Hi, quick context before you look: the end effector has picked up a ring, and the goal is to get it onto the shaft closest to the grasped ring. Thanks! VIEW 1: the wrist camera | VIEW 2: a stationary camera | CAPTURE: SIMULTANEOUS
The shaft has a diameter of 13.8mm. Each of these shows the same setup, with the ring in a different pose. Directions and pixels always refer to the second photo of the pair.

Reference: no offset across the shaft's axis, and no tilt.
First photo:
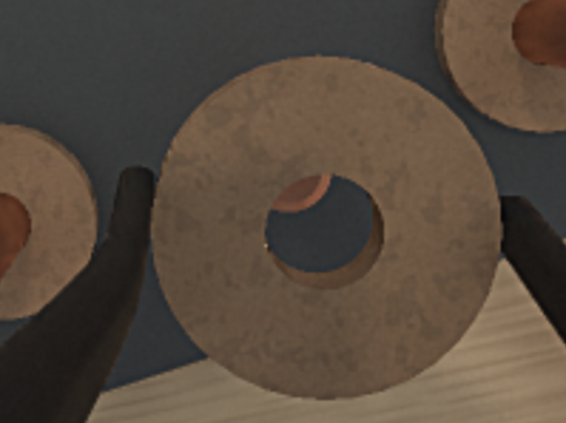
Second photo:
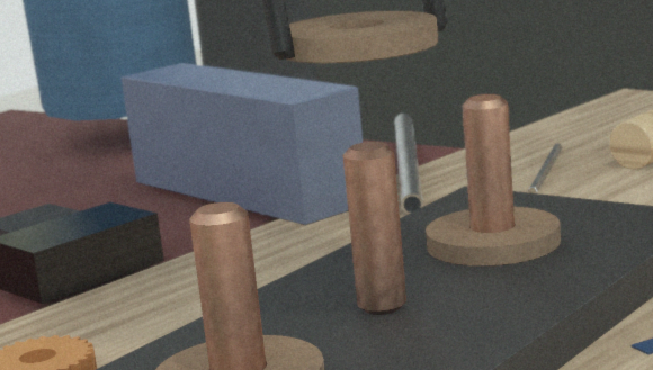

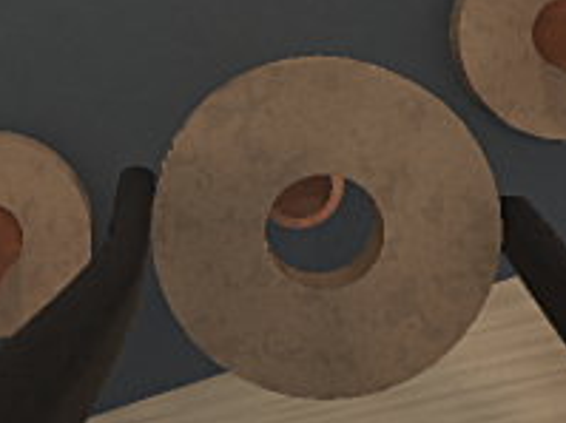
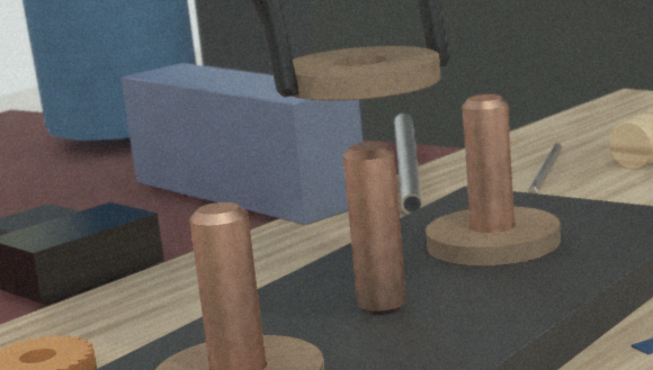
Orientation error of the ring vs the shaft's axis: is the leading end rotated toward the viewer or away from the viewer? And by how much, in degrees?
0°
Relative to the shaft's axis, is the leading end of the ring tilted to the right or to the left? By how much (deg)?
0°
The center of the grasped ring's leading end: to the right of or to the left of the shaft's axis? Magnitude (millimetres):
0.0 mm
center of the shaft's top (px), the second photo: [367, 146]
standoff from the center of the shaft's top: 17.1 mm

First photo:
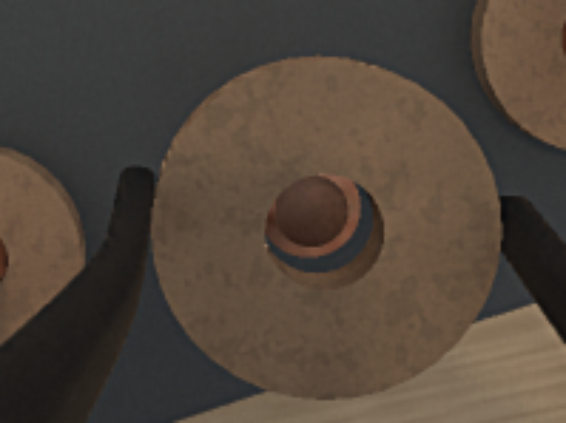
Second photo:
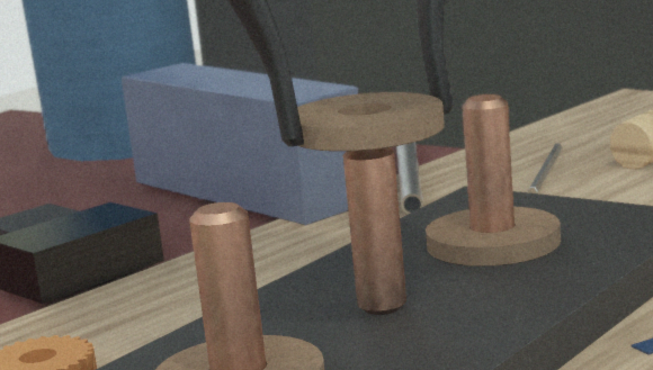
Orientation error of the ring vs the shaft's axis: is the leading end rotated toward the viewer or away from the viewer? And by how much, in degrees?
0°
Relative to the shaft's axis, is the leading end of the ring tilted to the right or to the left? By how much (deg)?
0°
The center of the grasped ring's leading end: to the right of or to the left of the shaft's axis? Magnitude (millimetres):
0.0 mm
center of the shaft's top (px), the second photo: [367, 146]
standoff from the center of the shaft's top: 4.1 mm
